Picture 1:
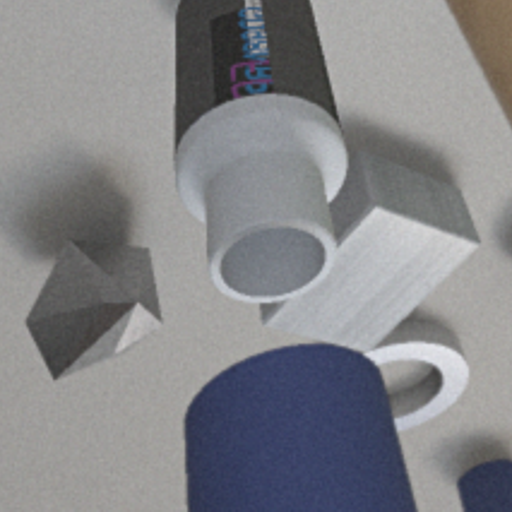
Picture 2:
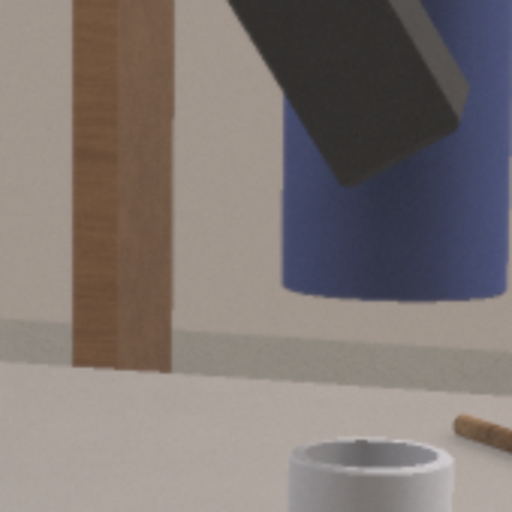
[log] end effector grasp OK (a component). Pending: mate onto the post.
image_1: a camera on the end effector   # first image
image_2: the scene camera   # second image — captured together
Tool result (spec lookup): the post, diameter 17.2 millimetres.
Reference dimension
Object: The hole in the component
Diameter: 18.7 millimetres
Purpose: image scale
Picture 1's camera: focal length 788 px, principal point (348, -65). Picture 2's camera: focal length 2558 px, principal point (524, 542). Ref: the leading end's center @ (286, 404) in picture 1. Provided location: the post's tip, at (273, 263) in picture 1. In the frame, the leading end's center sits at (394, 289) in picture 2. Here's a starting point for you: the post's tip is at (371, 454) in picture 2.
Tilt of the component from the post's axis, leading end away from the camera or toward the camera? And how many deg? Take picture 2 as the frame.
2° toward
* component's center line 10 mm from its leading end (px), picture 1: (300, 500)
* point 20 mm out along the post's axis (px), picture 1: (291, 418)
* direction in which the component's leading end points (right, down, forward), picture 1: [-0.21, -0.50, 0.84]
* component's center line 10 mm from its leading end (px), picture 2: (396, 191)
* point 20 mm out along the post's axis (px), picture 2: (376, 262)
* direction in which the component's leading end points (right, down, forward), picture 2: [-0.03, 0.98, 0.20]
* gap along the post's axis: 17.4 mm
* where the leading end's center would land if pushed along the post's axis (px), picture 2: (389, 455)
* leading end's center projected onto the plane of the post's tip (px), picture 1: (271, 273)
